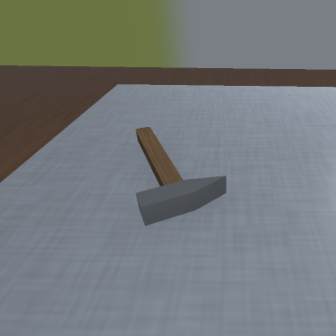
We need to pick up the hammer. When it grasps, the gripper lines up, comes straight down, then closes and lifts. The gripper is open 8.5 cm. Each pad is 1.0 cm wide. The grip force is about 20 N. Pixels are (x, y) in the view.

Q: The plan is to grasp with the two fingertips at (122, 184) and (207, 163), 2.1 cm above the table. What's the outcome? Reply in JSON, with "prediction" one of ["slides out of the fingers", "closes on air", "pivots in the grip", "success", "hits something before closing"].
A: {"prediction": "closes on air"}
